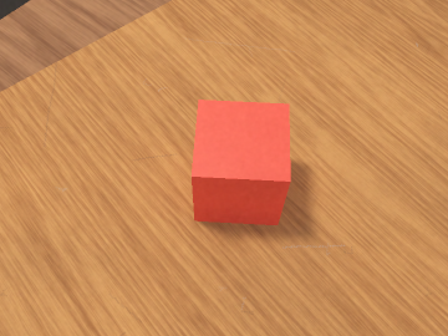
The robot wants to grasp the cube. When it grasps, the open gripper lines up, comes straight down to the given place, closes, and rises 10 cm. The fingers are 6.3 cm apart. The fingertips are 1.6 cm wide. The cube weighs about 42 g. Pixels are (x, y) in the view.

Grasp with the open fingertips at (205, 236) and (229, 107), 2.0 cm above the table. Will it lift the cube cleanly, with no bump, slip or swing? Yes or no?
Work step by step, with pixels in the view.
Way in: clear.
The fingers overlap it by 1.6 cm from their tips.
Width at the pads: 3.7 cm
Once gripped, the pads press on it about 5° from head-on.
Weight: about 42 g
Center of mass: (239, 165), 0.8 cm horizontally from the middle of where it's gripped
The pads can hold that.
Answer: Yes
